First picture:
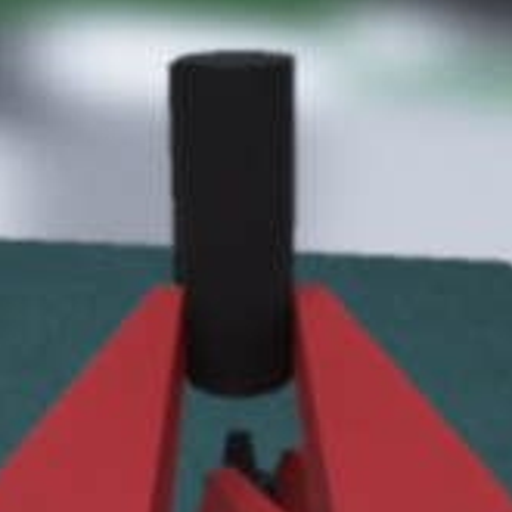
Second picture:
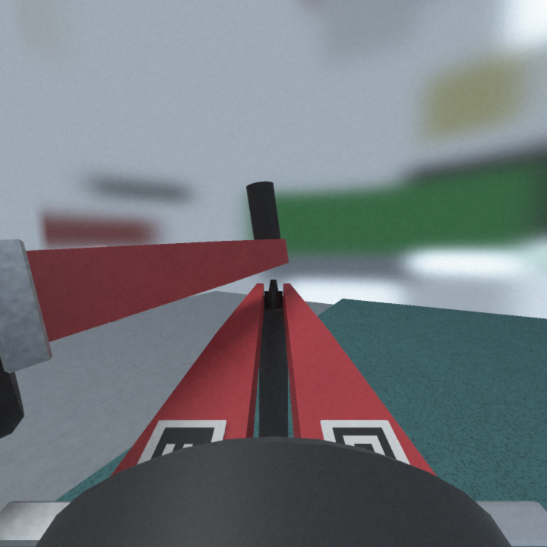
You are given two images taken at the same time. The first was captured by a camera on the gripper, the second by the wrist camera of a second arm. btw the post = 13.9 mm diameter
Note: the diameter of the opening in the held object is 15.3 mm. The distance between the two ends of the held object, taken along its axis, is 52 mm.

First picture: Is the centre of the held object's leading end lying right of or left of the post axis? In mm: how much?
0 mm

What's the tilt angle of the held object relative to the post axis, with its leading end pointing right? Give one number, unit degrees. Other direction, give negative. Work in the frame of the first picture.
0

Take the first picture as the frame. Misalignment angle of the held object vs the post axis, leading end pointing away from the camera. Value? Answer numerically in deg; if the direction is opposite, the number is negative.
13

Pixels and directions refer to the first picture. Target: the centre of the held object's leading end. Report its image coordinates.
[239, 373]

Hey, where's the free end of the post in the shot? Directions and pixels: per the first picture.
[238, 432]

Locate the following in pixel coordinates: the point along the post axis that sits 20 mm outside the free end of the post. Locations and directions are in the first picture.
[236, 317]

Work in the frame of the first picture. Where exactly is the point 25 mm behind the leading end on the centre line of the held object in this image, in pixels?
[237, 231]

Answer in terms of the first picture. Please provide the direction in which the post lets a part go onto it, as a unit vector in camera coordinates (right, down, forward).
[0.02, 0.99, 0.10]

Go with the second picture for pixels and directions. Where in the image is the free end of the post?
[273, 279]

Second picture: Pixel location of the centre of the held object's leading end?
[271, 263]

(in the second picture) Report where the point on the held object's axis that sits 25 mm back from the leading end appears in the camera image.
[265, 226]

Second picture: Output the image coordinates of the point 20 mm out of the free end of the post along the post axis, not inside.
[273, 251]

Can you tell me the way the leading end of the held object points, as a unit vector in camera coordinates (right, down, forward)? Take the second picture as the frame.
[0.14, 0.98, 0.11]

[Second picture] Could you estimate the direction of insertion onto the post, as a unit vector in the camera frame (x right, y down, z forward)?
[0.00, 1.00, -0.06]

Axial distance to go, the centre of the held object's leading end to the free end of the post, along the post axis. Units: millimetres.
11 mm

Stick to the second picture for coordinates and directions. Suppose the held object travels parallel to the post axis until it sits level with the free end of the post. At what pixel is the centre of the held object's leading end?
[271, 279]

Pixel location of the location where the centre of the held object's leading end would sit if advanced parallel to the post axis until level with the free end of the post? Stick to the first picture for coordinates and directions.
[240, 438]
